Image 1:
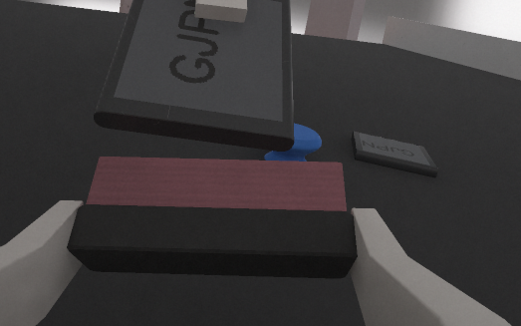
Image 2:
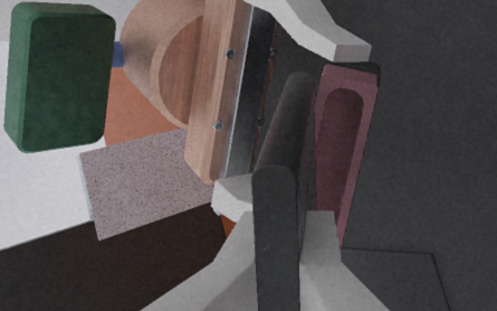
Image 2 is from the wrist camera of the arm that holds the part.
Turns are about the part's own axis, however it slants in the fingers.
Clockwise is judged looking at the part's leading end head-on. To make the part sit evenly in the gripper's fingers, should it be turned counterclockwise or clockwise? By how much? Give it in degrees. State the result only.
0 deg
